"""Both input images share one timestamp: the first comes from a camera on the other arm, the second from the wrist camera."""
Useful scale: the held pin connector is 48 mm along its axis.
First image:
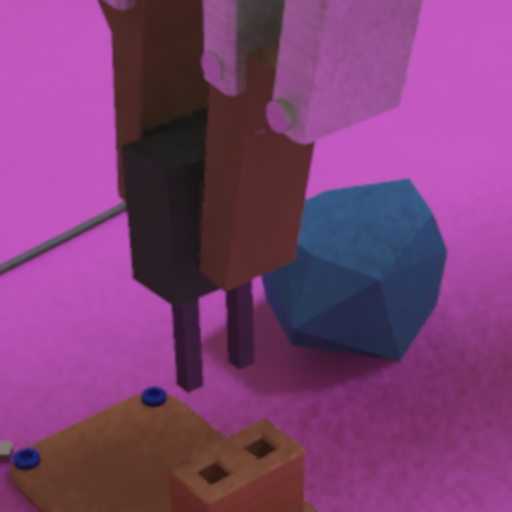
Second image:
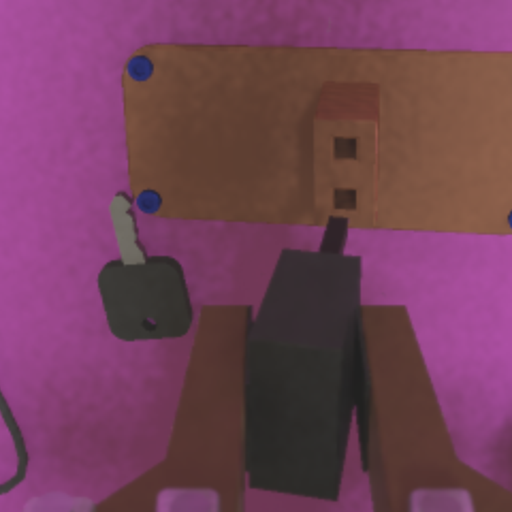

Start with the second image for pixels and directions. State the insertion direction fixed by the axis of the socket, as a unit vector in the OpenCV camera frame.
[0.13, -0.30, 0.95]
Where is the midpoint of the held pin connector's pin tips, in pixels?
(337, 253)
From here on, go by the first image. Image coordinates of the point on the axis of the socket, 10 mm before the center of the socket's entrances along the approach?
(236, 419)
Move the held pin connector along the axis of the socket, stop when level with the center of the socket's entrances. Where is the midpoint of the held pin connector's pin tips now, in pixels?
(218, 468)
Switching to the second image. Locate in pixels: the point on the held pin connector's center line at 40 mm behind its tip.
(302, 387)
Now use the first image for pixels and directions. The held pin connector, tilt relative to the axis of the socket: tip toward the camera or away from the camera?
Toward
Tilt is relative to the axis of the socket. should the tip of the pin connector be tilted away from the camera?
yes
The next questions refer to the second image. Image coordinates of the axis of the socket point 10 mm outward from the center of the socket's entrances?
(341, 197)
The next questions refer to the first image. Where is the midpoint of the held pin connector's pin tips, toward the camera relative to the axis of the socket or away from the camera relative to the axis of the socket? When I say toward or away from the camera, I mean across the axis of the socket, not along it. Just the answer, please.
Toward
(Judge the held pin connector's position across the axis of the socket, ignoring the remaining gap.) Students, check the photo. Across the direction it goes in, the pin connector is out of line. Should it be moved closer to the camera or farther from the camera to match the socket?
Farther
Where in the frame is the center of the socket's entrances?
(237, 458)
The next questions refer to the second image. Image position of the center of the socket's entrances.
(344, 175)
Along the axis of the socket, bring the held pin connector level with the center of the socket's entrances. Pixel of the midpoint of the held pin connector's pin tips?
(345, 196)
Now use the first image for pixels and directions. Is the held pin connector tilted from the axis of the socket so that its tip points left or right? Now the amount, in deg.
Right, 1 deg
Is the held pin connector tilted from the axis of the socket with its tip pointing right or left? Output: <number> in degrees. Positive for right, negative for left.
1
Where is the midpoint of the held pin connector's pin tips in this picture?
(216, 373)
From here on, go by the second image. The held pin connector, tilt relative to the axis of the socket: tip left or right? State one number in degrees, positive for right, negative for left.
4
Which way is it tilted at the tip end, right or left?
right
